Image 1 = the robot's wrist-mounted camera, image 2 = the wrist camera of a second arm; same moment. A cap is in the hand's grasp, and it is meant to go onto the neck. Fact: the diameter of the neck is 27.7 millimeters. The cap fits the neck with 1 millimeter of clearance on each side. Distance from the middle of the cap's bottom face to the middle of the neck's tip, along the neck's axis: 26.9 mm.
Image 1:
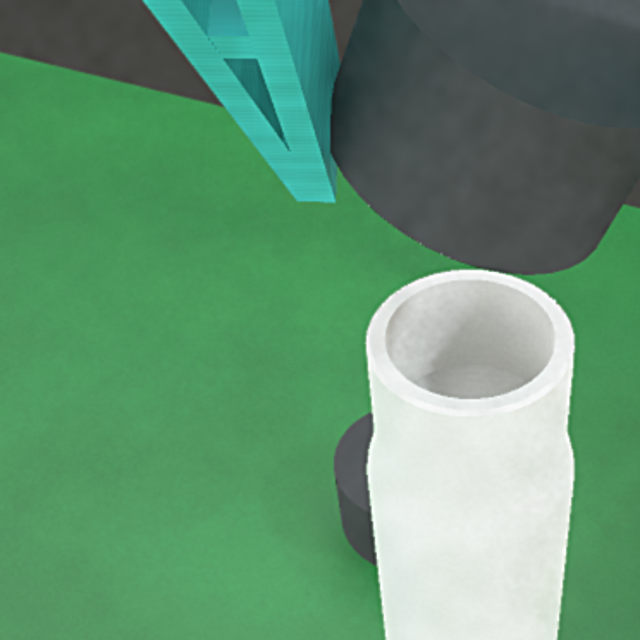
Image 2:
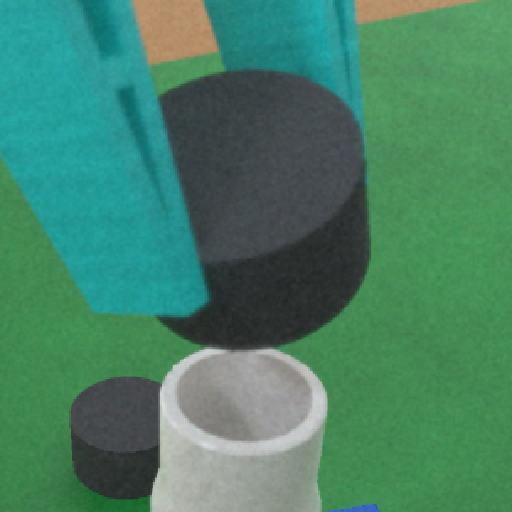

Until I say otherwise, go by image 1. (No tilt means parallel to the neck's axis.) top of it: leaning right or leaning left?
right

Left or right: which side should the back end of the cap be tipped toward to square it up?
Left

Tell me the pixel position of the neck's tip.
(470, 336)

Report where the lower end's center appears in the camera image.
(469, 167)

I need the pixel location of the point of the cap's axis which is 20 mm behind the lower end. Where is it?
(541, 14)

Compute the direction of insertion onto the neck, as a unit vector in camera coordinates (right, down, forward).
[-0.02, 0.61, 0.79]

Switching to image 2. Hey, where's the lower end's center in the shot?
(252, 254)

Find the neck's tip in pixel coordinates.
(244, 393)

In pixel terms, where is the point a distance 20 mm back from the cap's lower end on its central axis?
(230, 158)

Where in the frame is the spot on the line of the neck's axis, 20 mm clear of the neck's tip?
(251, 294)

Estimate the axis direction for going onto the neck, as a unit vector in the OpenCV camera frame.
[-0.05, 0.81, 0.59]

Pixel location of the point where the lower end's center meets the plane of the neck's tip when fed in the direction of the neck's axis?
(242, 392)

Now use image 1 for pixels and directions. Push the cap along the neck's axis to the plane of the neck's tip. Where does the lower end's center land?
(470, 338)

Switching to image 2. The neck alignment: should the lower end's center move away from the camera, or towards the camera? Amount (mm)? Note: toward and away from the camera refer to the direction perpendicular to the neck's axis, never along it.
towards, 0.2 mm

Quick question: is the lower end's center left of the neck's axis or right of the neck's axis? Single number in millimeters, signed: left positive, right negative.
0.3

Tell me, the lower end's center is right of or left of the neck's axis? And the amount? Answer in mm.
left, 0.3 mm
